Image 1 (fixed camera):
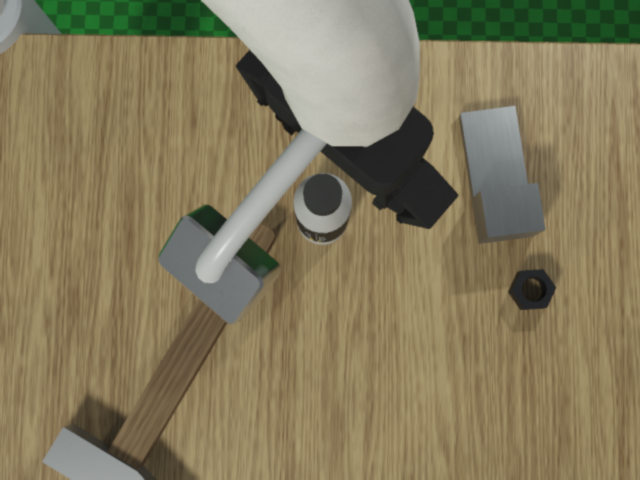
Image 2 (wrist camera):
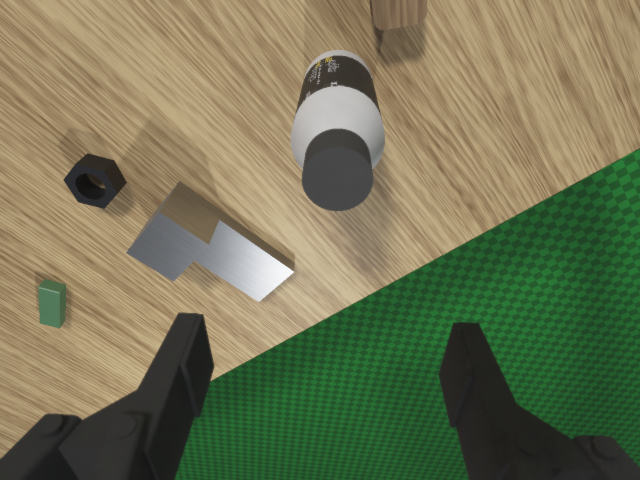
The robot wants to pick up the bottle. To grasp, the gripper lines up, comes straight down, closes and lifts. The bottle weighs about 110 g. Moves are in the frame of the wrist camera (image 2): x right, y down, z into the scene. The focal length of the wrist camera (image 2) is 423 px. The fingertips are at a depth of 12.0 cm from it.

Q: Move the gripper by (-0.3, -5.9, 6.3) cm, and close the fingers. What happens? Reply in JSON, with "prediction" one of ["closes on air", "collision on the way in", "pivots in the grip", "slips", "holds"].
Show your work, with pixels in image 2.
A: Open fingertips: (241, 172) and (395, 176)
Their height above the table: 10.9 cm
Way in: clear.
The fingers overlap it by 1.8 cm from their tips.
Width at the pads: 2.9 cm
Once gripped, the pads press on it head-on.
Weight: about 110 g
Center of mass: (337, 117), 0.6 cm horizontally from the middle of where it's gripped
The pads can hold that.
Answer: {"prediction": "holds"}
